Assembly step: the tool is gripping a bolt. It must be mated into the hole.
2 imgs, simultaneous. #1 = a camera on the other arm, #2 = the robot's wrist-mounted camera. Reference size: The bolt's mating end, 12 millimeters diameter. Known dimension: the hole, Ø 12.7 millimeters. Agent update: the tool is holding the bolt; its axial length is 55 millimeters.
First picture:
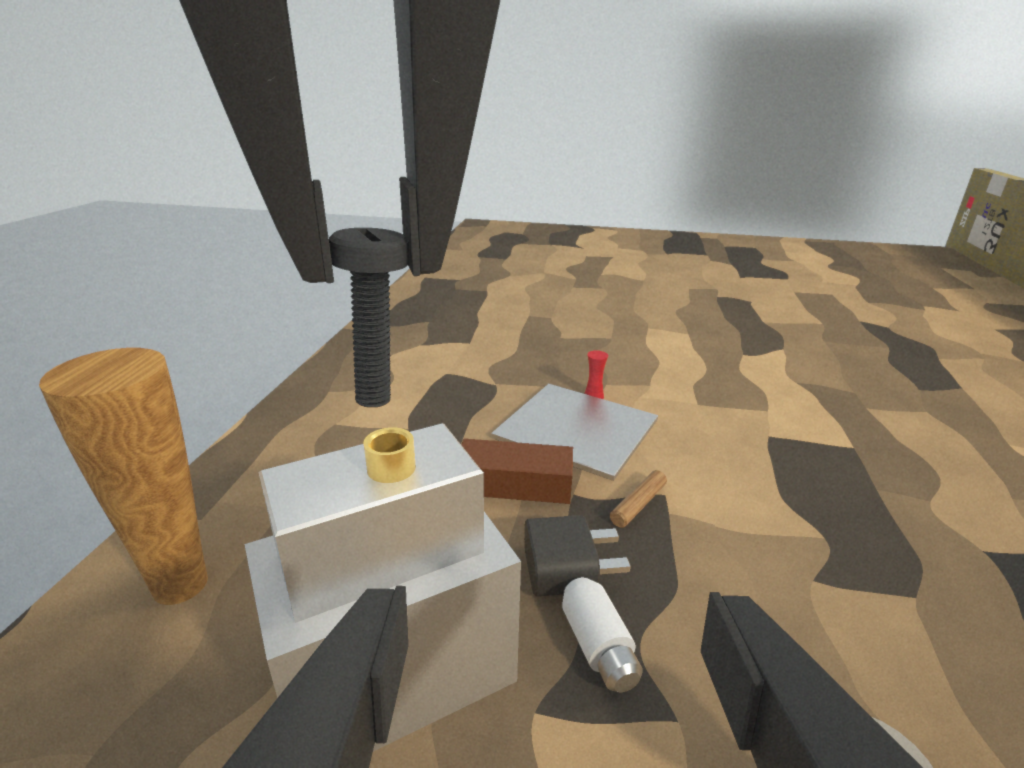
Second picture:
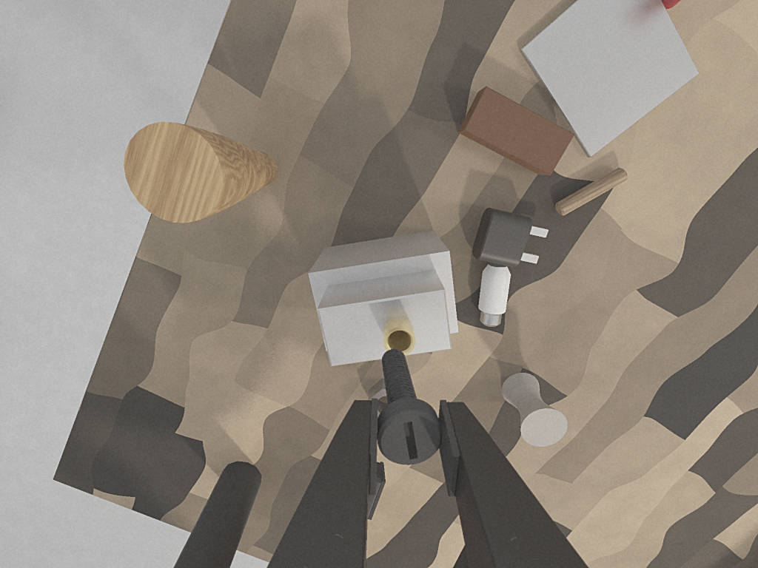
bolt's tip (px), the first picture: (373, 399)
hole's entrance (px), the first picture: (388, 440)
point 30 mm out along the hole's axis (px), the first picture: (381, 364)
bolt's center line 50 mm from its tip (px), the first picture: (369, 251)
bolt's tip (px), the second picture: (393, 359)
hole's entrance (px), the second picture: (399, 341)
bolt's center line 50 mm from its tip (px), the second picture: (408, 431)
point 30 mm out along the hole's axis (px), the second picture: (402, 373)
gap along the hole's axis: 17.3 mm
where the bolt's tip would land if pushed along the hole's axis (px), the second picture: (392, 342)
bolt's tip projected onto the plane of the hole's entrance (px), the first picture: (377, 442)
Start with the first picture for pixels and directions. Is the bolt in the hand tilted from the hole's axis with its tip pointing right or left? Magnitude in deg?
left, 4 degrees
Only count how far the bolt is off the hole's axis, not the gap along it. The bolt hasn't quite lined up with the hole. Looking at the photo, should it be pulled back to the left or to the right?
It should be pulled back to the right.
